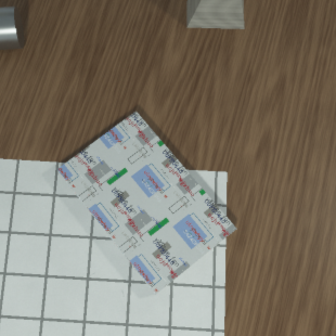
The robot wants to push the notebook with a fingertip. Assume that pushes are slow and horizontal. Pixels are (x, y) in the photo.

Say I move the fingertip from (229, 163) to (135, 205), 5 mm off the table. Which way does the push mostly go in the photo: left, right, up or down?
left

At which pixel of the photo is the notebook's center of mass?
(145, 200)

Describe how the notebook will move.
It slides along with almost no turn.
